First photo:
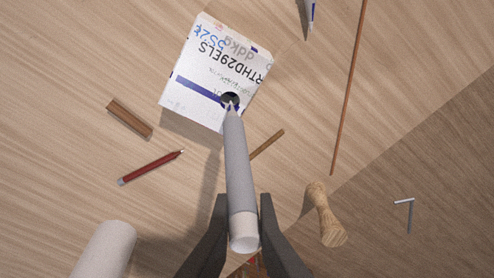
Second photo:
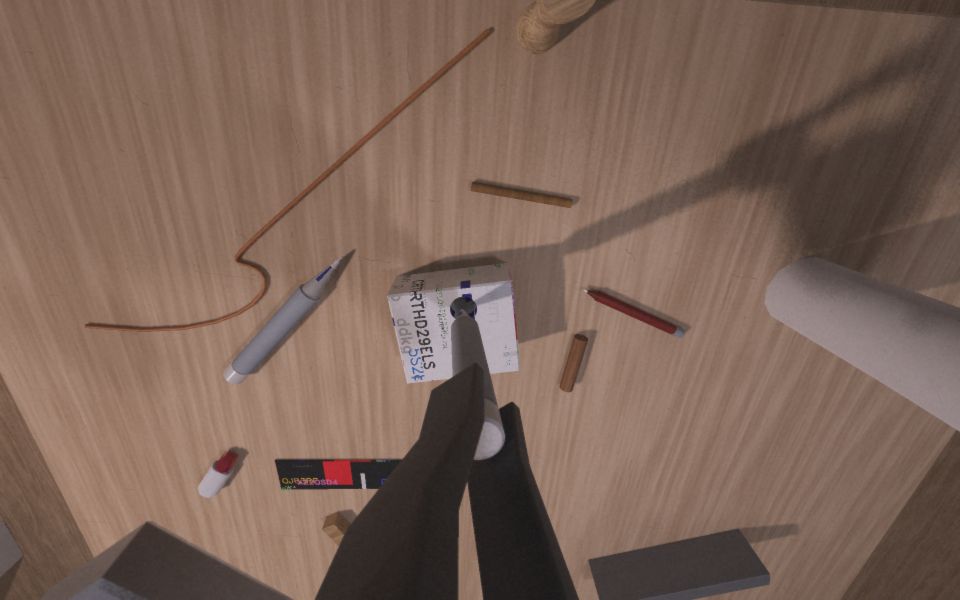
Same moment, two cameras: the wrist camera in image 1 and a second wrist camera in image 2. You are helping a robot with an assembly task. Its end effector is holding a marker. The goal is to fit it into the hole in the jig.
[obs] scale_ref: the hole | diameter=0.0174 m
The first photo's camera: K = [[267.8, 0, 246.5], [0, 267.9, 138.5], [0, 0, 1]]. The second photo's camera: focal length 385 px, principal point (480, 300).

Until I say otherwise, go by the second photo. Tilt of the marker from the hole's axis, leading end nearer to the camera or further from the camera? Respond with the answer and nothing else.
further
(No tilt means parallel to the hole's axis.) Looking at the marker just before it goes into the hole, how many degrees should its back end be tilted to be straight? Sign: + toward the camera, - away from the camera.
-7°
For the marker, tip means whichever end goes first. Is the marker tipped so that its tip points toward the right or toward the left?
Its tip points toward the left.
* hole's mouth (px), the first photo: (229, 101)
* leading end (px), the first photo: (230, 101)
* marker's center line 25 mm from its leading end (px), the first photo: (232, 116)
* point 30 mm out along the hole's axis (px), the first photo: (228, 116)
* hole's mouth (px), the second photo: (463, 309)
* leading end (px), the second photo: (462, 309)
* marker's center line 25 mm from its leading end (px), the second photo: (464, 322)
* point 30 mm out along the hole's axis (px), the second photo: (463, 331)
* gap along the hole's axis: 1.5 mm
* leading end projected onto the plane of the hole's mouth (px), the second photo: (462, 308)
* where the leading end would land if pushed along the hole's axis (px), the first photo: (230, 100)
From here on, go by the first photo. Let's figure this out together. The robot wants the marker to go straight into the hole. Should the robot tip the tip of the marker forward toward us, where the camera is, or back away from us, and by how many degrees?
Back away from us, 6 degrees.
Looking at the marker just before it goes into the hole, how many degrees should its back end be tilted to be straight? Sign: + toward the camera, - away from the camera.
+6°
